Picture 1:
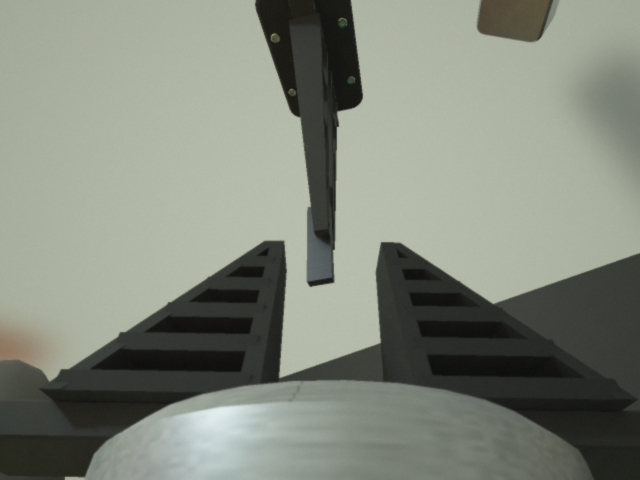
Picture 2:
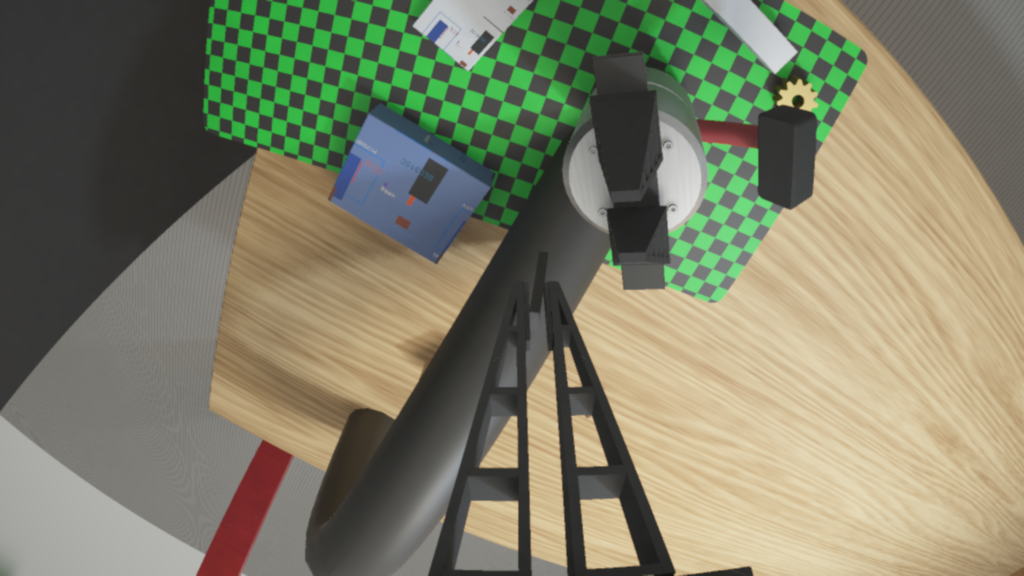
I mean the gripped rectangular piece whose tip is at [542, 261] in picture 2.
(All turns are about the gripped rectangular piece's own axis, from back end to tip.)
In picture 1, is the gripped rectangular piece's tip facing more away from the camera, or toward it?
toward
